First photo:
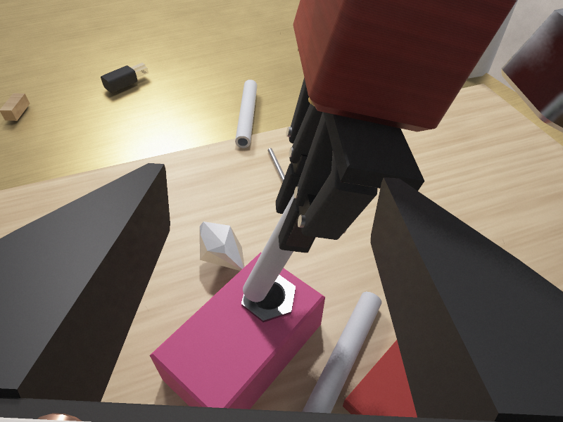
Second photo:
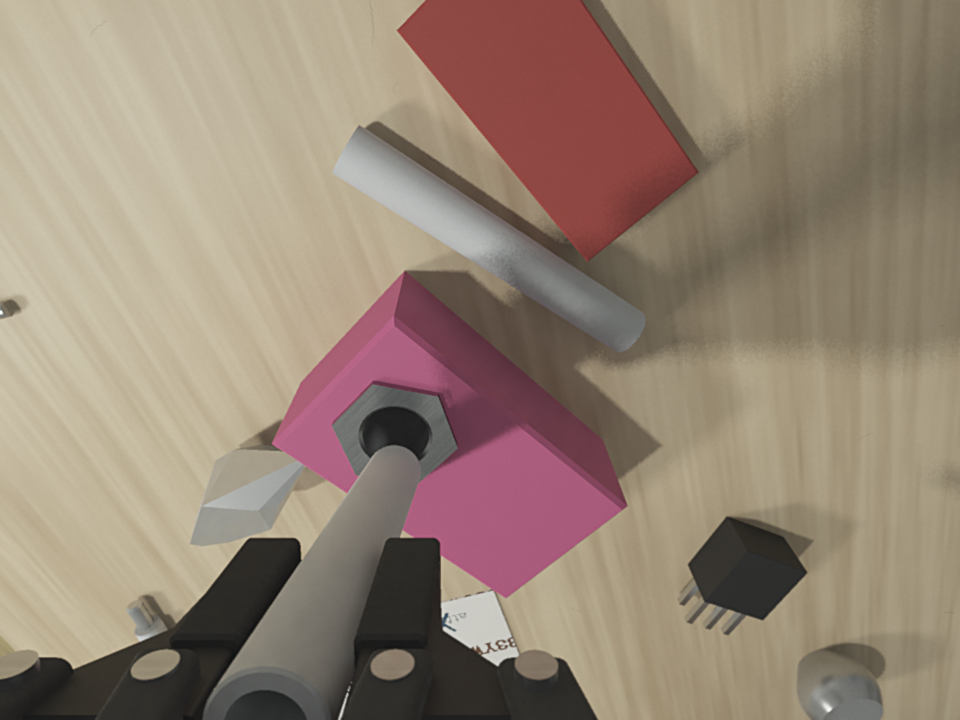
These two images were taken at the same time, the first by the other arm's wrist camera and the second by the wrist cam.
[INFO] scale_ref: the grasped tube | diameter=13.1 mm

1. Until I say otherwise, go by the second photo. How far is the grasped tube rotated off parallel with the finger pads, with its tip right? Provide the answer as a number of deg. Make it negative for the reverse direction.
0
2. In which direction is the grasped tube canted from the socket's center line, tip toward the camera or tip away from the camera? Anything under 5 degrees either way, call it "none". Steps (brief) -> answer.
If it were straight, the grasped tube would be seen about 38° from end-on
It's seen about 18° from end-on
Its back end leans 38 - 18 = 20° toward the camera, so its tip points away from the camera
Final answer: Away
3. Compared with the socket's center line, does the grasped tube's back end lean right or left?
Left
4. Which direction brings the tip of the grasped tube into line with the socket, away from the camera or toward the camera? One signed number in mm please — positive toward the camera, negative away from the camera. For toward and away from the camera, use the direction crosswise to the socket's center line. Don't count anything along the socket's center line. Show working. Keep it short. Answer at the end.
The second photo: tip at [394, 471], socket at [395, 437]
The first photo: tip at [254, 291], socket at [268, 294]
Let g be the gap along the axis, d the offset away from the second photo's camera, and s the offset to the right in the second photo
s ≈ 1.0 mm
In the second photo it looks 8.3 mm out along the axis: 0.57 g + 0.82 d = 8.3
In the first photo it looks -7.7 mm across the axis (right is positive): -0.99 d - 0.16 s = -7.7
Solving: g = 3.6 mm, d = 7.6 mm
Final answer: +7.6
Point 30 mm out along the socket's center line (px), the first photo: [267, 262]
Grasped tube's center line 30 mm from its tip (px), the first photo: [273, 258]
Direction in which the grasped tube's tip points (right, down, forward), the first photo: [-0.36, 0.67, 0.65]
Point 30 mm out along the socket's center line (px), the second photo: [382, 521]
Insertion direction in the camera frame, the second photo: [-0.04, -0.46, 0.89]
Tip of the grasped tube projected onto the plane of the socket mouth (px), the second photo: [395, 462]
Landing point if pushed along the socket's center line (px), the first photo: [254, 294]
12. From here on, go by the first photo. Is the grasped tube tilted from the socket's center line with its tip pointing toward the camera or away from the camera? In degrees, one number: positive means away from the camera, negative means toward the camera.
-2
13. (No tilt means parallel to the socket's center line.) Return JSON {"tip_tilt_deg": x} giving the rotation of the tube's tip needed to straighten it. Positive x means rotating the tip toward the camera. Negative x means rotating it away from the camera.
{"tip_tilt_deg": -2}
